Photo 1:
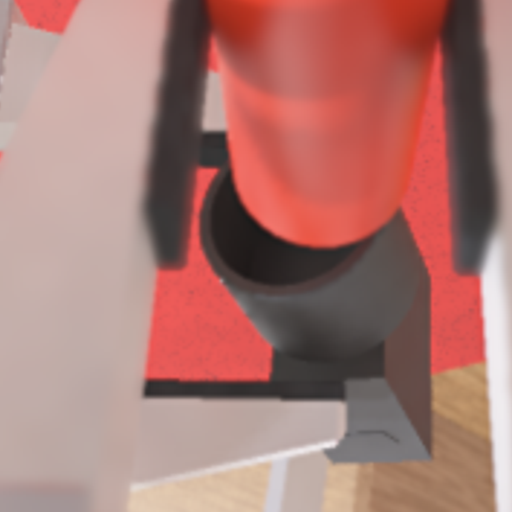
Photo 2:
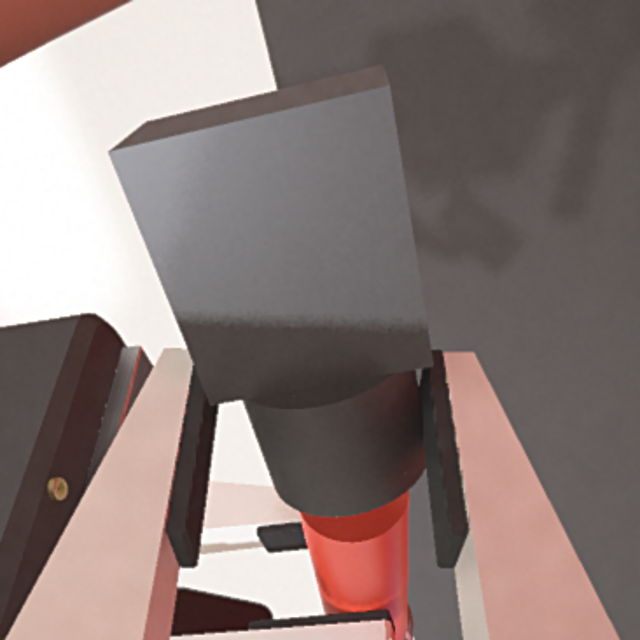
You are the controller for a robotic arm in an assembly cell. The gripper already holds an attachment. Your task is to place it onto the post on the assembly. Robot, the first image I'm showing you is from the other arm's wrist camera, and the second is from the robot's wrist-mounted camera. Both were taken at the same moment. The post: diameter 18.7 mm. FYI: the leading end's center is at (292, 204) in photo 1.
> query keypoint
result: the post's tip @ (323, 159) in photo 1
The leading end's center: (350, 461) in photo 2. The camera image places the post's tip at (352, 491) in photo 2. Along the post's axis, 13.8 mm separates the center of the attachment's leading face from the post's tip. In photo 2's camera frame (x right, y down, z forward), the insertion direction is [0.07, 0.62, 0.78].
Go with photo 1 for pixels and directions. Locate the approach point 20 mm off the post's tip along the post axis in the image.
(321, 228)
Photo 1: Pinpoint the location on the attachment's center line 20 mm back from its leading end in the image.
(335, 281)
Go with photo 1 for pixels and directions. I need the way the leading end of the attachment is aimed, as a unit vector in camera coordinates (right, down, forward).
[-0.24, -0.62, -0.75]
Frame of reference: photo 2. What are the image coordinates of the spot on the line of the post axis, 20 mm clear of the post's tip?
(343, 416)
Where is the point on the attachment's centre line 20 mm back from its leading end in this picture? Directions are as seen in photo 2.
(318, 342)
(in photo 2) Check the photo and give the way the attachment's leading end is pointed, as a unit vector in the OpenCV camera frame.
[0.21, 0.80, 0.57]
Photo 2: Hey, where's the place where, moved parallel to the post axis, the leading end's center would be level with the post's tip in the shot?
(355, 509)
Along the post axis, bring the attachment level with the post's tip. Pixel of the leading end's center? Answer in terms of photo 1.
(290, 154)
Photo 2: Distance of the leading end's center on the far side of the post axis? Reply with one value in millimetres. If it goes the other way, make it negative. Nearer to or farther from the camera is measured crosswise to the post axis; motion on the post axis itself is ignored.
-3.5
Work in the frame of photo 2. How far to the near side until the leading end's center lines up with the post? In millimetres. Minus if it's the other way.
-3.5
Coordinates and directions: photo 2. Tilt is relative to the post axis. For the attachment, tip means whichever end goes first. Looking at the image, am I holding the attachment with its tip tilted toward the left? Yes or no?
No
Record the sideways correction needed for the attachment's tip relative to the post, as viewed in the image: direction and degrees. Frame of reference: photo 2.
Left, 6.8°
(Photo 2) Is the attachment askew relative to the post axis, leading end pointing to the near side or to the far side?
near side
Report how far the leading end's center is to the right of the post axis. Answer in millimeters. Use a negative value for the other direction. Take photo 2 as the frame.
0.2
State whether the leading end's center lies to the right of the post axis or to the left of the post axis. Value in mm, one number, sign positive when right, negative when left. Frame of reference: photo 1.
-3.5
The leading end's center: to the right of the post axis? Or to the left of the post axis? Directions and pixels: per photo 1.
left
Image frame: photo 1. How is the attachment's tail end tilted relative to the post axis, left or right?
right
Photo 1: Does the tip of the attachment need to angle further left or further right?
Further right
